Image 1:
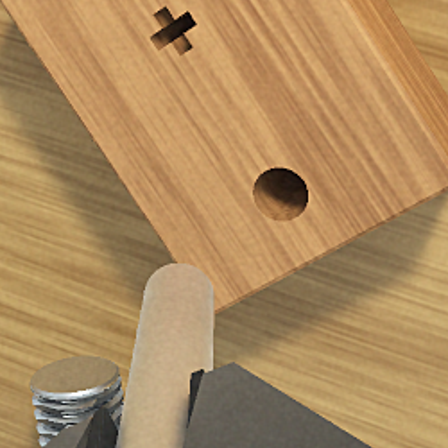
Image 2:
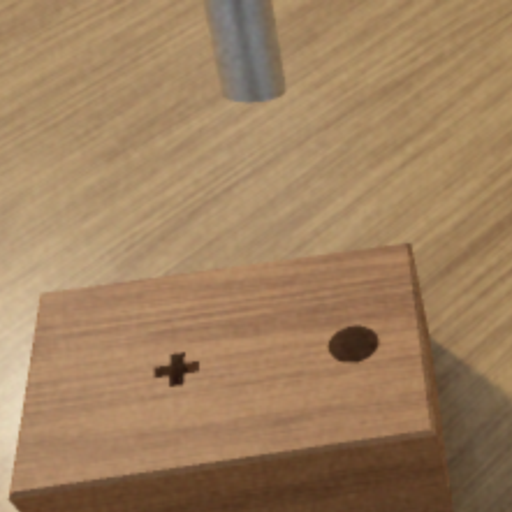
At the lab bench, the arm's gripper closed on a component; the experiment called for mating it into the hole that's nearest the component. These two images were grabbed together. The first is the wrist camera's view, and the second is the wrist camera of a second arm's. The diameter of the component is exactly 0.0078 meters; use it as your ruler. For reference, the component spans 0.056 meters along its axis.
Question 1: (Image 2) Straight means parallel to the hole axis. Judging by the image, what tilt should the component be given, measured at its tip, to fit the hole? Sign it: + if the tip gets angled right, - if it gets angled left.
8°

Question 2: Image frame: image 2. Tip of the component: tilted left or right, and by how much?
Left by 8°

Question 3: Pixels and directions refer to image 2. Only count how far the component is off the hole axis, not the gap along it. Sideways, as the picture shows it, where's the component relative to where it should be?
Too far left

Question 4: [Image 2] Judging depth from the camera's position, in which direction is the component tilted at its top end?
Away from the camera's position

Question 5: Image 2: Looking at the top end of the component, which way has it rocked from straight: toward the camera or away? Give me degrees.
Away from the camera, 13°

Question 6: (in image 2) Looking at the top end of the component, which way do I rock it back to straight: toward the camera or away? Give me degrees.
Toward the camera, 13°
